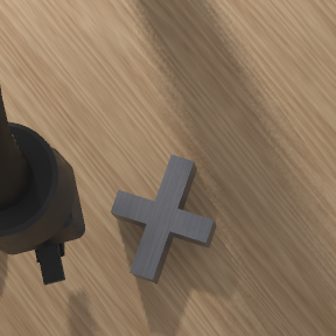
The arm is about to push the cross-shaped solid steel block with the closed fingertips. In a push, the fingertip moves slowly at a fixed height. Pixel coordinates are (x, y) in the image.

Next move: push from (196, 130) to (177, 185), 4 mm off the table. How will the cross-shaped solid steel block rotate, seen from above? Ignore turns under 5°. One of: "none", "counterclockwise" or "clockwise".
none
